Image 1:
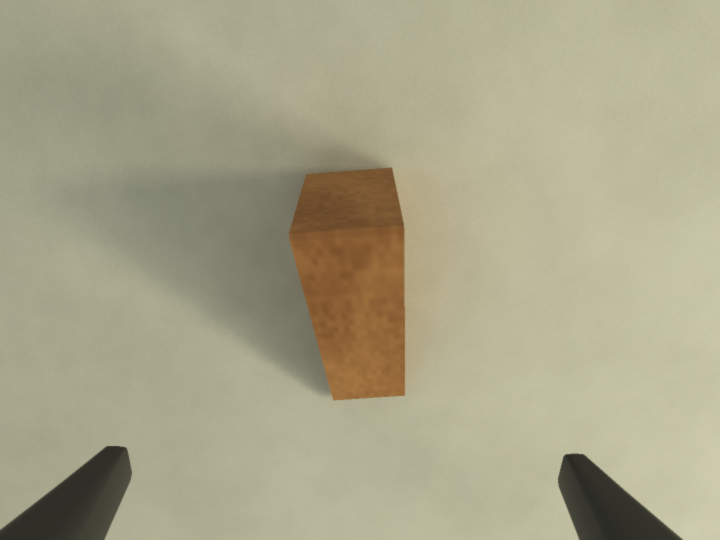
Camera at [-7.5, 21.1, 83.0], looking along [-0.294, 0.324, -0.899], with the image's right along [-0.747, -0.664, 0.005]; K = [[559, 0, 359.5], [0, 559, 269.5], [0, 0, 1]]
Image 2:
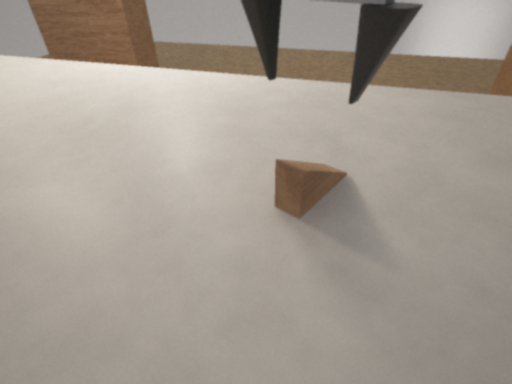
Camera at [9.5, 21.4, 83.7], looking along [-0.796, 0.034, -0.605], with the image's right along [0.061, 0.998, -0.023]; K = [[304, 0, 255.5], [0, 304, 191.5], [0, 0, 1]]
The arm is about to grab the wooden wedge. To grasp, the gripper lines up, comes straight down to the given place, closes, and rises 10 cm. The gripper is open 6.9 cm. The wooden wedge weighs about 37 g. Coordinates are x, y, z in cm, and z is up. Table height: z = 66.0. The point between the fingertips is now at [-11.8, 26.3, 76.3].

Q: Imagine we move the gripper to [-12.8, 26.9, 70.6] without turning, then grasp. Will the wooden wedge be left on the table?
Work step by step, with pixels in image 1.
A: Open fingertips: [231, 330] and [495, 336]
Their height above the table: 4.6 cm
Way in: clear.
Between the pads: nothing. They close 1.0 cm short of it.
Answer: Yes.

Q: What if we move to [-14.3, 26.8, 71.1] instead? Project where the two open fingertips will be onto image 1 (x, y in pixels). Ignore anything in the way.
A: [274, 370] and [538, 375]
